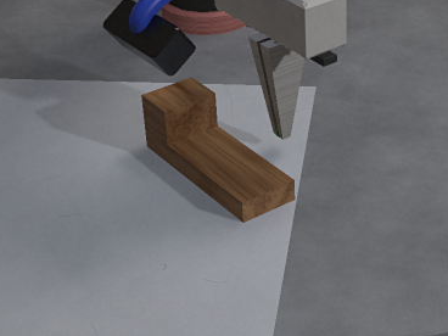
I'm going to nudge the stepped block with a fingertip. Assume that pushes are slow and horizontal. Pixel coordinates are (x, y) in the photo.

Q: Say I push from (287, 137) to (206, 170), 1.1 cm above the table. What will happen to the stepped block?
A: It slides, and turns clockwise by about 35° (seen from above).
